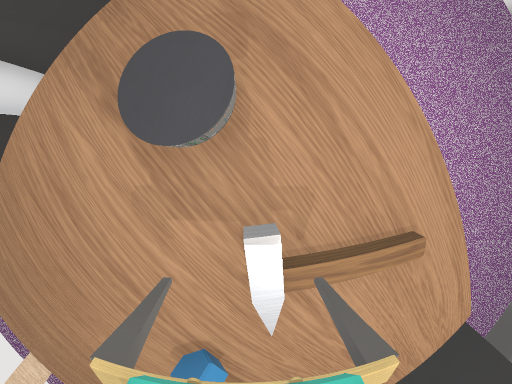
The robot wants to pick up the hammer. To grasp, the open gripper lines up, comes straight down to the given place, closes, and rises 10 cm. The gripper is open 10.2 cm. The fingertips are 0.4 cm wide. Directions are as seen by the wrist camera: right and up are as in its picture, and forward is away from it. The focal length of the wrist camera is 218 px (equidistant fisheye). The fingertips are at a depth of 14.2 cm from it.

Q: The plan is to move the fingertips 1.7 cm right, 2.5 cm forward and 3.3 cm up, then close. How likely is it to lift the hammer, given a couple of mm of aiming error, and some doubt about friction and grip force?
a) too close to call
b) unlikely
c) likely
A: a

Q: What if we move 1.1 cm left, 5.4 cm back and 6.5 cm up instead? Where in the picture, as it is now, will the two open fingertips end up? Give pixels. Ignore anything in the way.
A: (104, 185) and (328, 186)

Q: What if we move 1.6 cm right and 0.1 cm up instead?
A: (192, 279) and (334, 276)

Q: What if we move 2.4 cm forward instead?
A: (182, 268) and (307, 268)

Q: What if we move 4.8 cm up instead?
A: (167, 212) and (317, 213)

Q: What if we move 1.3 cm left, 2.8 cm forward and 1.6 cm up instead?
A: (167, 248) and (291, 250)

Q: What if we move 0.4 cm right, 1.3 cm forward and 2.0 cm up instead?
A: (180, 249) and (315, 248)
